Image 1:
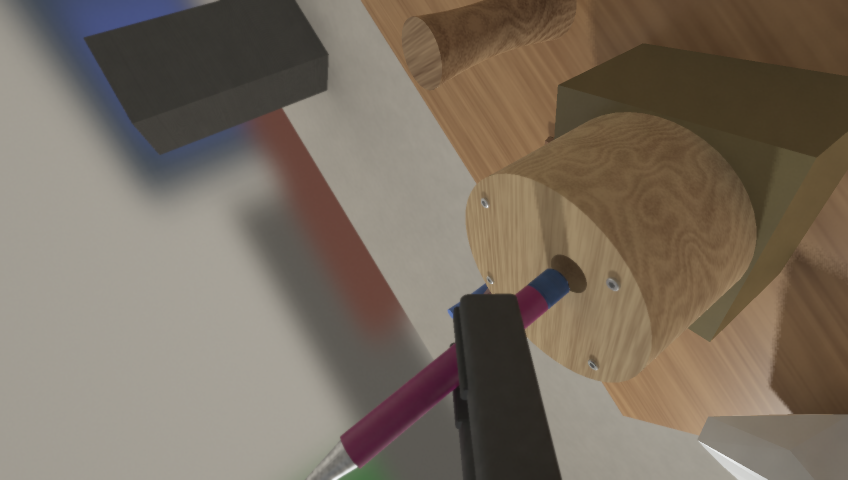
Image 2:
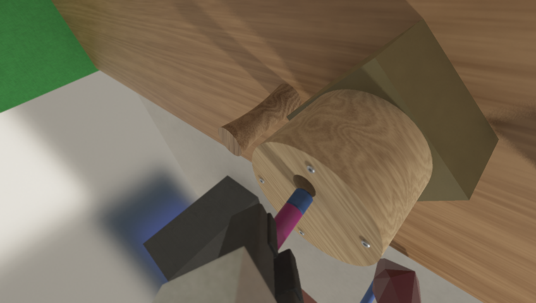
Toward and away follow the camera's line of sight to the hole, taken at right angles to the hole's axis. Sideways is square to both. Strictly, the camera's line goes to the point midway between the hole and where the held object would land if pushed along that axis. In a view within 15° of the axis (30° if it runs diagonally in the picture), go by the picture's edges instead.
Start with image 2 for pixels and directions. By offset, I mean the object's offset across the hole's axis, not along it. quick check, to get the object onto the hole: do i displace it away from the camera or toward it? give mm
toward the camera, 4 mm
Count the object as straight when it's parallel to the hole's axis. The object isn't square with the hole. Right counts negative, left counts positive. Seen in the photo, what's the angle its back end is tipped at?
-6.9°
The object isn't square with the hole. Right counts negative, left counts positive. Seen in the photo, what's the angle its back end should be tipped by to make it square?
6.9°
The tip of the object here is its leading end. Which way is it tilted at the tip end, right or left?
left
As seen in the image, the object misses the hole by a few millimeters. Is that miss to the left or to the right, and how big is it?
To the right, 3 mm
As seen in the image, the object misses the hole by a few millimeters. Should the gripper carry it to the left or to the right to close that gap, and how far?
To the left, 3 mm
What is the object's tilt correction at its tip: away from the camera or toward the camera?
The tip needs 3.0° away from the camera.
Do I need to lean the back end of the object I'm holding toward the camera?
Yes.
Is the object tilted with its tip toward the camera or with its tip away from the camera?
It's tilted 3.0° with its tip toward the camera.
